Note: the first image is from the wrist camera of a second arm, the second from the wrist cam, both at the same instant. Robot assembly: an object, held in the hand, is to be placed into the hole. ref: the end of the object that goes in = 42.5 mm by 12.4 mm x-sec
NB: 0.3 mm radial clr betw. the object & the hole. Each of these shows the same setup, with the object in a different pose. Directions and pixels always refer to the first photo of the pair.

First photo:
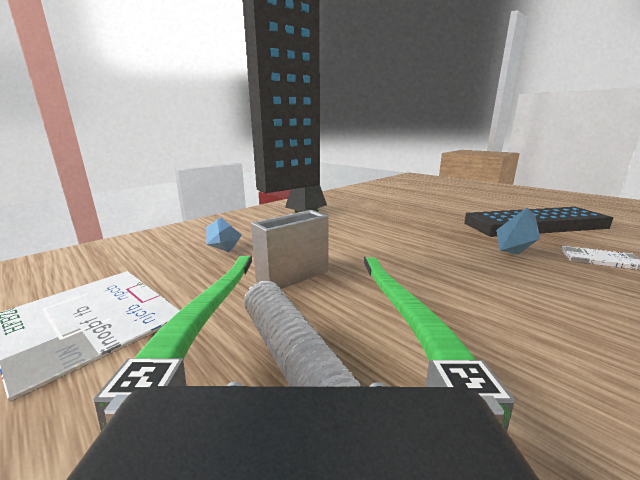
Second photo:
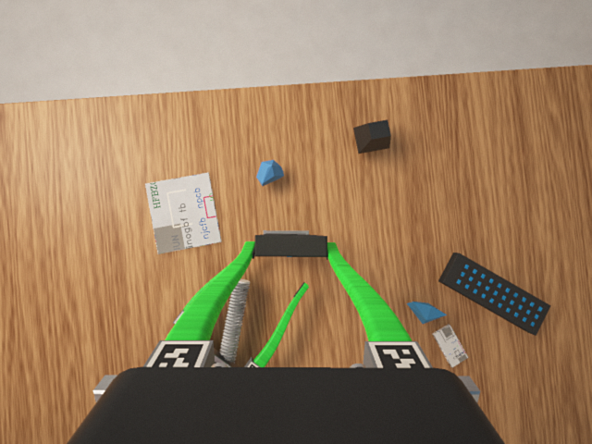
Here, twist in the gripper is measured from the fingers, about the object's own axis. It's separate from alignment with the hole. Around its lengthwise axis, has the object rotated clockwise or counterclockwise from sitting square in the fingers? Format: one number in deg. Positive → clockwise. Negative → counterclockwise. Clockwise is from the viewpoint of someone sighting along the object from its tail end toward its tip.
0
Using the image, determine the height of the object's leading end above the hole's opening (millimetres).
21.7 mm

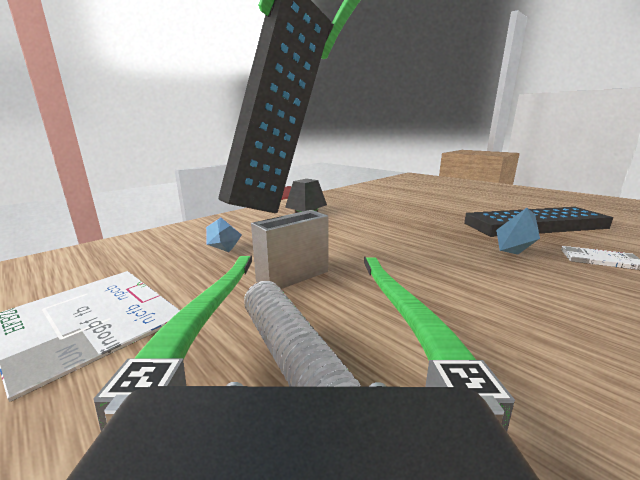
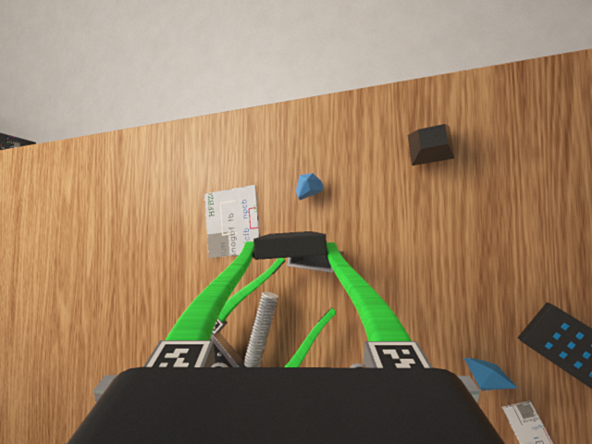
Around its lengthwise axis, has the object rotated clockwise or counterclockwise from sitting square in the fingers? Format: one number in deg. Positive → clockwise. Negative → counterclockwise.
-4
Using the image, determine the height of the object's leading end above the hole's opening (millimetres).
7.8 mm
